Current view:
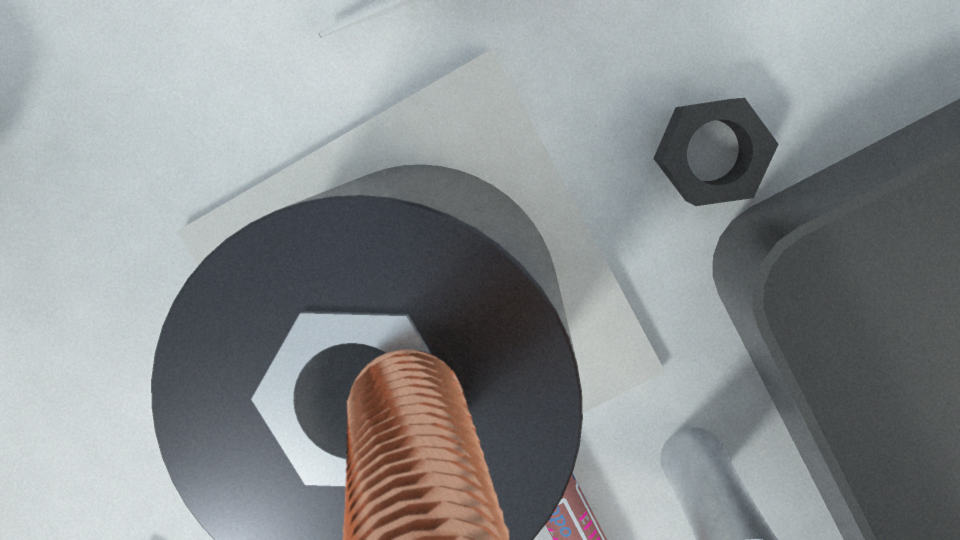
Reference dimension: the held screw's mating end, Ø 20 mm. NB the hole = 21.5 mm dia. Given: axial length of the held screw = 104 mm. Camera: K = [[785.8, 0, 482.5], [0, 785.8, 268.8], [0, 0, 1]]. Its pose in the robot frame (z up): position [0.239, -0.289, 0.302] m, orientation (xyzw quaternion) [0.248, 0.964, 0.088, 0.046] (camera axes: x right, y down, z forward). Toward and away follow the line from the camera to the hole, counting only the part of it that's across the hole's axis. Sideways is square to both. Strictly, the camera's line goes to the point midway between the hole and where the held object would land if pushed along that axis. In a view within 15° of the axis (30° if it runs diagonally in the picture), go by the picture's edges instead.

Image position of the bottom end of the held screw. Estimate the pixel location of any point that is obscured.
(405, 401)

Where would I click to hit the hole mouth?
(354, 402)

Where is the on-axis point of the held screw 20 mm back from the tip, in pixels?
(413, 458)

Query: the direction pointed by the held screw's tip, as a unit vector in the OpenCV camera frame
[-0.15, -0.26, 0.95]

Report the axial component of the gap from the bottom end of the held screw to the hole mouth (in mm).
2

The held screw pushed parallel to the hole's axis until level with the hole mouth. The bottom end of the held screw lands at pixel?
(407, 397)

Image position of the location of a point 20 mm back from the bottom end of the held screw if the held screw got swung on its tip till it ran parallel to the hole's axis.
(386, 450)

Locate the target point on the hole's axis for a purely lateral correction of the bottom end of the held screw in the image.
(352, 406)

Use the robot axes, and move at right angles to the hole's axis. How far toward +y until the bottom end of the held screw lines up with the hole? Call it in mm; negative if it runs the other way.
-3

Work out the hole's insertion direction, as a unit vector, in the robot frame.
[0.00, 0.00, -1.00]

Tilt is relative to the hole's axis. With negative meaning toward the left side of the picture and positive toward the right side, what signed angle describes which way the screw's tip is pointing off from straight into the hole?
-12°

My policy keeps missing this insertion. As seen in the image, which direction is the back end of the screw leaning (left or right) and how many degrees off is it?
Right, 12 degrees

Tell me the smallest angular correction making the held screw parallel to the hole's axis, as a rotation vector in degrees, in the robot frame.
[9, 8, 0]

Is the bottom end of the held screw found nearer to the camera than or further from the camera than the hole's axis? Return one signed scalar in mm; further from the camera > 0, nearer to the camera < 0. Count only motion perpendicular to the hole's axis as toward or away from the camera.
-5
